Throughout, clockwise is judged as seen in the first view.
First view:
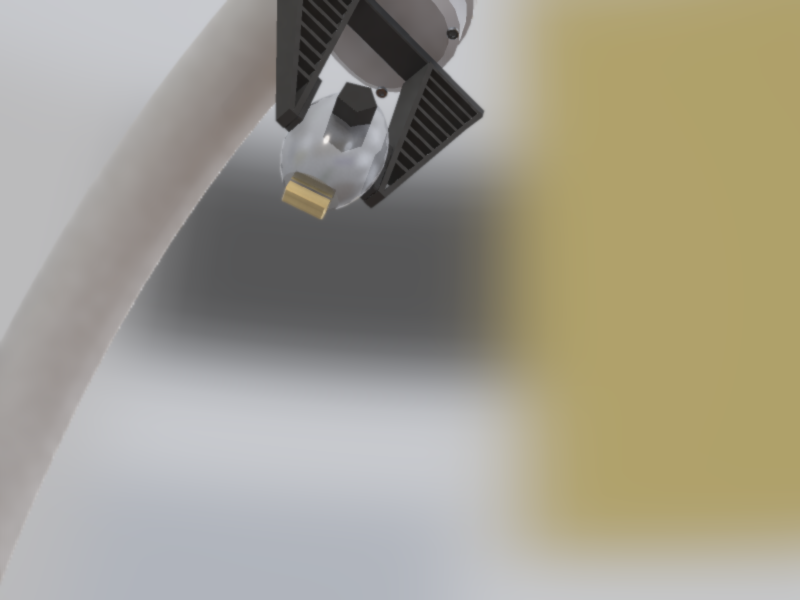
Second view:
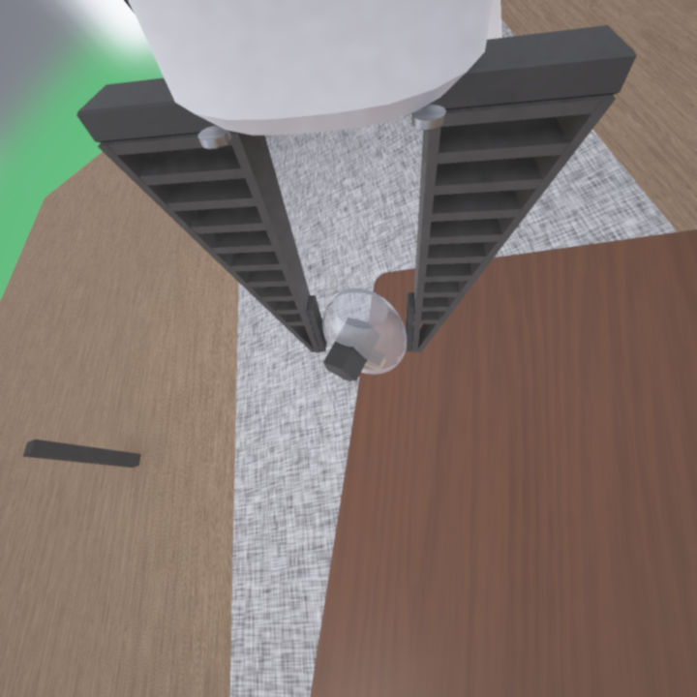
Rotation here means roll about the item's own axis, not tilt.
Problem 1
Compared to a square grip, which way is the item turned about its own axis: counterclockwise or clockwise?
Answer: Counterclockwise

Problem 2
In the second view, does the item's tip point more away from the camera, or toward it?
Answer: Away
